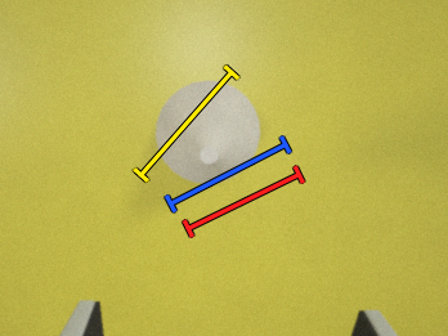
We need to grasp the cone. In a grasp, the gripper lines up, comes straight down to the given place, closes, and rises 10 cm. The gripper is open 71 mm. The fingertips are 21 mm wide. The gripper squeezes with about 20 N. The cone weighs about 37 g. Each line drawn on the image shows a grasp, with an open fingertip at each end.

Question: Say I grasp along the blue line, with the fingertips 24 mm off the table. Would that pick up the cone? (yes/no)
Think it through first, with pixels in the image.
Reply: Open fingertips: (170, 203) and (285, 144)
Way in: clear.
The fingers overlap it by 7 mm from their tips.
They meet a corner or a slope.
That's too steep for friction to hold.
Answer: no
